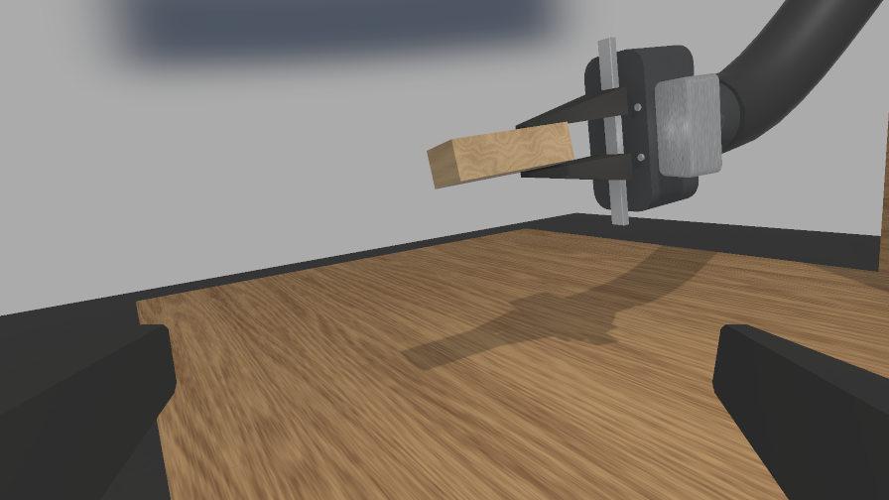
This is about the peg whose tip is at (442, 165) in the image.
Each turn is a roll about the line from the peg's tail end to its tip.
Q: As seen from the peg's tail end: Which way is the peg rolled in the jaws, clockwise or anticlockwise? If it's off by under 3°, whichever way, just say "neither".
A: Clockwise

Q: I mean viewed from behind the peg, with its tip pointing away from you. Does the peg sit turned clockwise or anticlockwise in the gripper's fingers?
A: Clockwise

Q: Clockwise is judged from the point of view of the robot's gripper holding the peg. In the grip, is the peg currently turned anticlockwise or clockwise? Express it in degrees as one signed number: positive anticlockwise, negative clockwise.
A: -9

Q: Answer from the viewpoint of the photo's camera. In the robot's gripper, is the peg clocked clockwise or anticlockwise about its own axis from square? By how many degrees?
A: Anticlockwise, 9°
